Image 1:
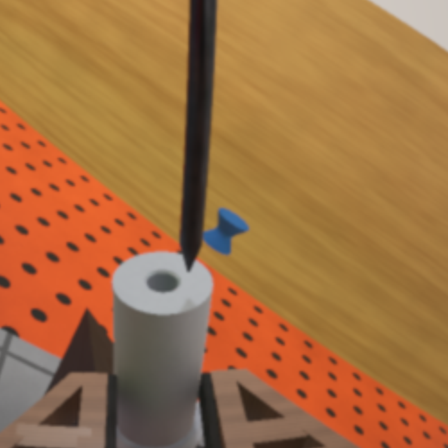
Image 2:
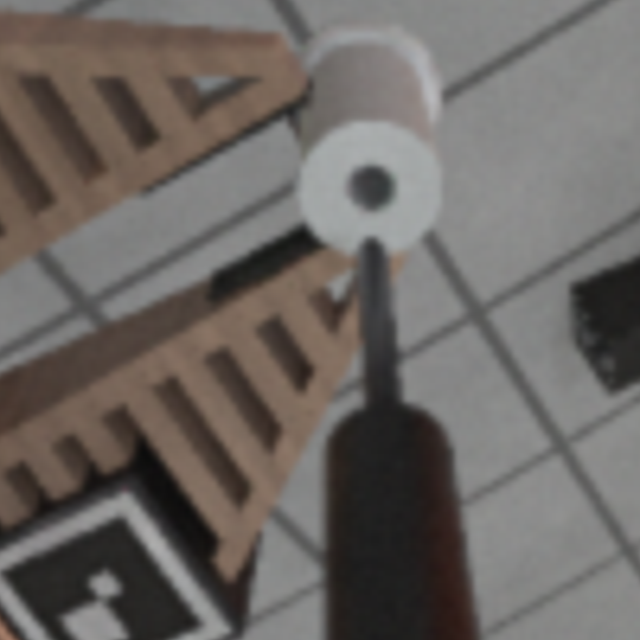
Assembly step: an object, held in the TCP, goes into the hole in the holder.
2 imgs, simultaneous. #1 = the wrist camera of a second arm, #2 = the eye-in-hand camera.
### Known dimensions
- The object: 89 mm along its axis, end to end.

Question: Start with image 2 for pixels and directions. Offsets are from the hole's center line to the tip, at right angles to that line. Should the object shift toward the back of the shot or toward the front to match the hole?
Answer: Toward the front
